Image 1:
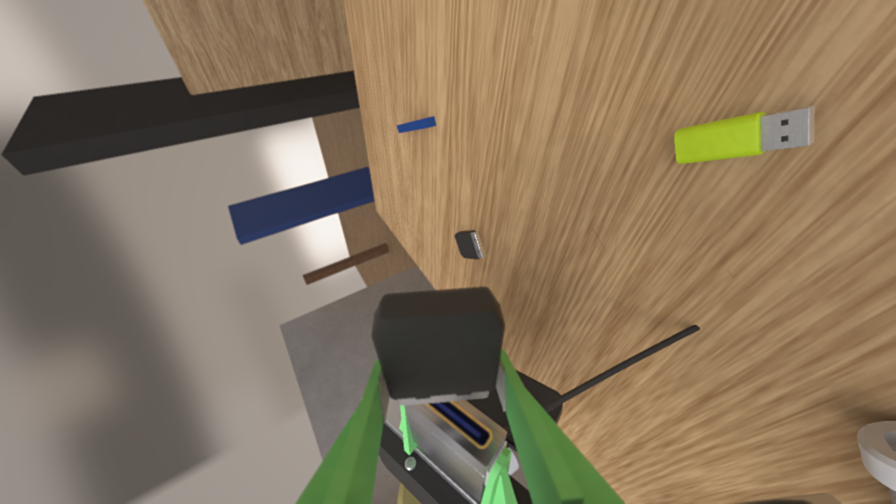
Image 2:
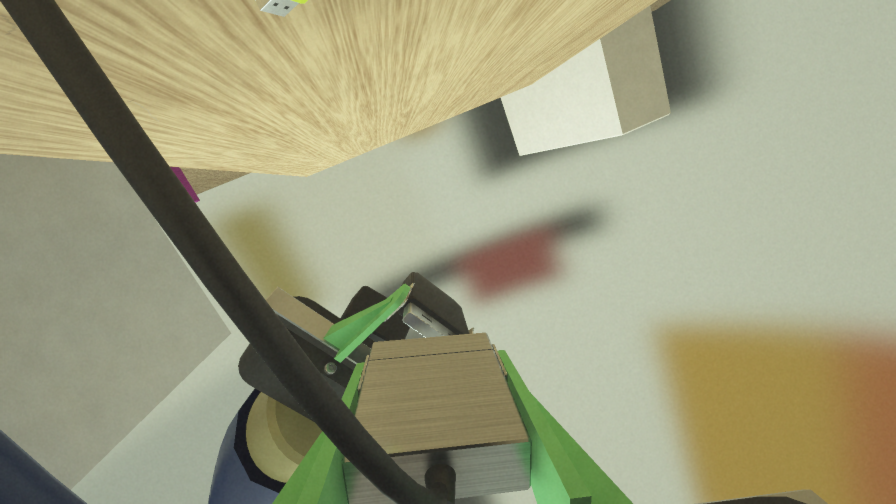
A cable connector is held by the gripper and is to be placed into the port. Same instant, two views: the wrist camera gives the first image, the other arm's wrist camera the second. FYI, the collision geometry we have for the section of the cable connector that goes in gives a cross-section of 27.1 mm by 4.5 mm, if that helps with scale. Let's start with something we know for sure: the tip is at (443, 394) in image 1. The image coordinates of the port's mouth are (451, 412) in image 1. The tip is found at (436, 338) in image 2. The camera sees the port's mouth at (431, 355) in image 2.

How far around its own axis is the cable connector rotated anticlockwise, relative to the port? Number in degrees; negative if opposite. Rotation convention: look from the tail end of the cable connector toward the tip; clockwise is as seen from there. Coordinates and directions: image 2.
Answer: +43

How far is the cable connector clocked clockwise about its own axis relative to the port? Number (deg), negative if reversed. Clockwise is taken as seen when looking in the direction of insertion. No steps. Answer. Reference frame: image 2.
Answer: -43

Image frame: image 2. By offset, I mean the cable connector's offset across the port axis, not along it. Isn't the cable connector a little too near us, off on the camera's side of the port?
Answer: No

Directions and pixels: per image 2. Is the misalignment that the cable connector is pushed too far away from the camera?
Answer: Yes
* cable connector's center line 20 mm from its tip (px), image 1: (440, 358)
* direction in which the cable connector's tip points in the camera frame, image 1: [0.02, 0.75, 0.66]
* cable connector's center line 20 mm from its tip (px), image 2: (433, 312)
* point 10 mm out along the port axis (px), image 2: (430, 338)
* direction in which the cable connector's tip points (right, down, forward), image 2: [0.09, 0.25, -0.97]
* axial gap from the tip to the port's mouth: 12.0 mm
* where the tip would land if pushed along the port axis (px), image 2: (438, 357)
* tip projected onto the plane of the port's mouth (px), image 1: (444, 411)
